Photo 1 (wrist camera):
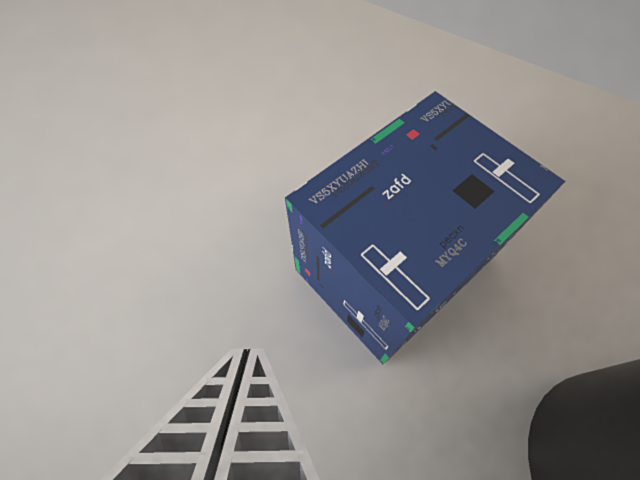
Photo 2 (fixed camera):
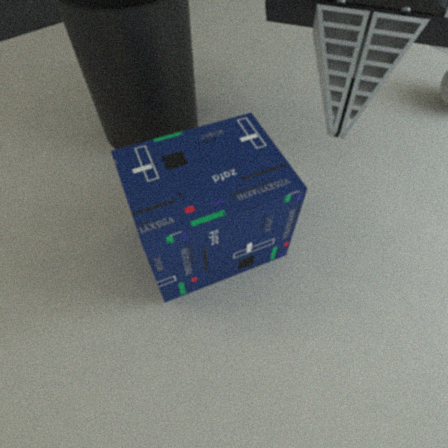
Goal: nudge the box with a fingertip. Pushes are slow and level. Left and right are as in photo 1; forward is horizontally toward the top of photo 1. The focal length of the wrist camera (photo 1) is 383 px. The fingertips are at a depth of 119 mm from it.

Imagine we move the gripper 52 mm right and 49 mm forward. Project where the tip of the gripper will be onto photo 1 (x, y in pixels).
[401, 223]

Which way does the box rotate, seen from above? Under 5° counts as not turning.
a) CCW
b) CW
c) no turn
c

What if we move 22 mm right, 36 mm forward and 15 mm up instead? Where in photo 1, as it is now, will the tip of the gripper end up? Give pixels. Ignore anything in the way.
[318, 234]

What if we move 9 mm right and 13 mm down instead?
[280, 369]
